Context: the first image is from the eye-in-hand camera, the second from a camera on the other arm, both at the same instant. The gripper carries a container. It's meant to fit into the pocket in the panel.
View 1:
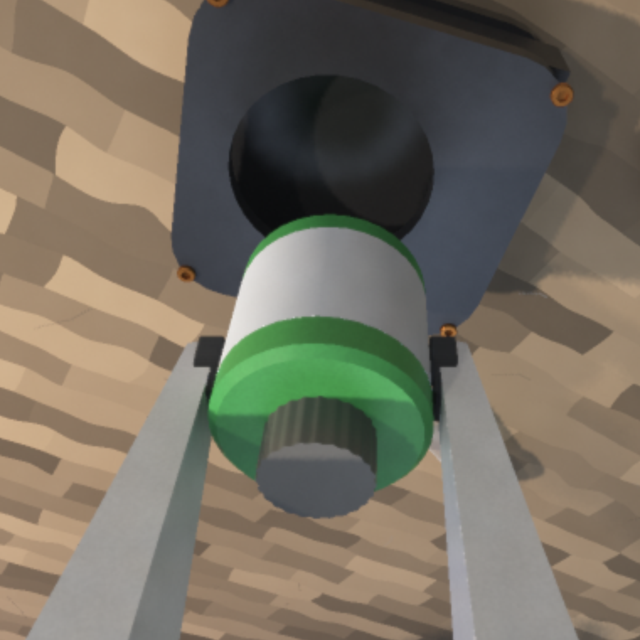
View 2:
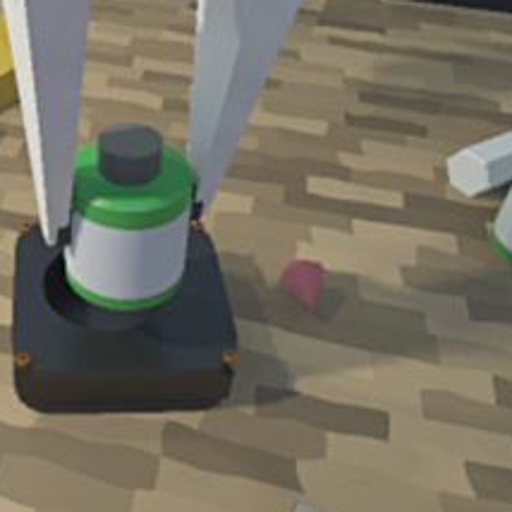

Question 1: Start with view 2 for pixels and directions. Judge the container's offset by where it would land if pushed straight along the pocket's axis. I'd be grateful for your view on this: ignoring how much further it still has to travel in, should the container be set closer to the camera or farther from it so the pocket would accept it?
farther
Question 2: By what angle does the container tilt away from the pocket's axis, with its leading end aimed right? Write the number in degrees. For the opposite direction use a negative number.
2
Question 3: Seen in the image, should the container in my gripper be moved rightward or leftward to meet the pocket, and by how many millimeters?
Leftward, 8.3 mm
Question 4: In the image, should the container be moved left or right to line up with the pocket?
Left
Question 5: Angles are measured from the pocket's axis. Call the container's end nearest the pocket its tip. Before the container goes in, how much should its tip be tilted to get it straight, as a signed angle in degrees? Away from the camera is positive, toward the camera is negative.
+2°
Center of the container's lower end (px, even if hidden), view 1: [334, 290]
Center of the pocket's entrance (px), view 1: [331, 178]
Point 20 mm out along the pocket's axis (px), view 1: [327, 219]
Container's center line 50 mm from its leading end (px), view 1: [320, 433]
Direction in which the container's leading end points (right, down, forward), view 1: [0.02, -0.68, 0.74]
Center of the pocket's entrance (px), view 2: [103, 283]
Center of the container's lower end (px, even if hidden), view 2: [124, 271]
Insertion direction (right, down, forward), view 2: [-0.03, 0.78, 0.63]
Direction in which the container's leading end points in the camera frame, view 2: [0.00, 0.80, 0.60]
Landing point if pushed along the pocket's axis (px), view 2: [120, 313]
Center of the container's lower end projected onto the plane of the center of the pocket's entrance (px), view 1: [338, 237]
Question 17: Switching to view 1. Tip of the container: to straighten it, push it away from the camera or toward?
Toward
